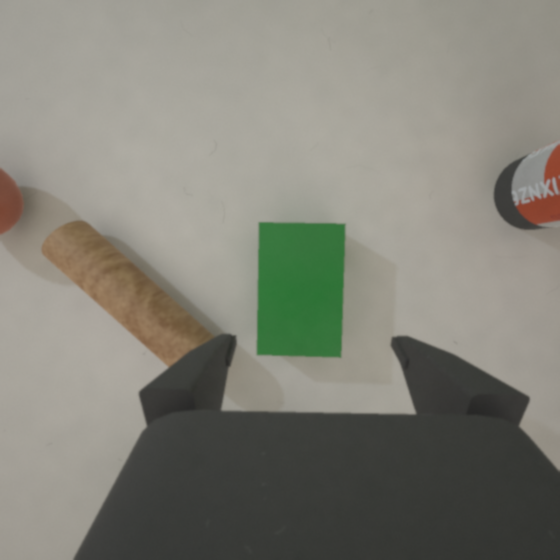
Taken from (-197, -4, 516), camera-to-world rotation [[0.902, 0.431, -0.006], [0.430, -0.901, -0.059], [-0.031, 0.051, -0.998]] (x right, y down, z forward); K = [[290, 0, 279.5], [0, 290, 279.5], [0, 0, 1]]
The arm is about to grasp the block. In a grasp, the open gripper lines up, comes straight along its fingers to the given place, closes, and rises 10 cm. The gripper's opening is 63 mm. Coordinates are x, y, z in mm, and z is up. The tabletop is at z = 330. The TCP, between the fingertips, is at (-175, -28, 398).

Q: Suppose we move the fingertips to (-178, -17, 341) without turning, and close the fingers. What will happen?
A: It's held firmly, and lifts cleanly.
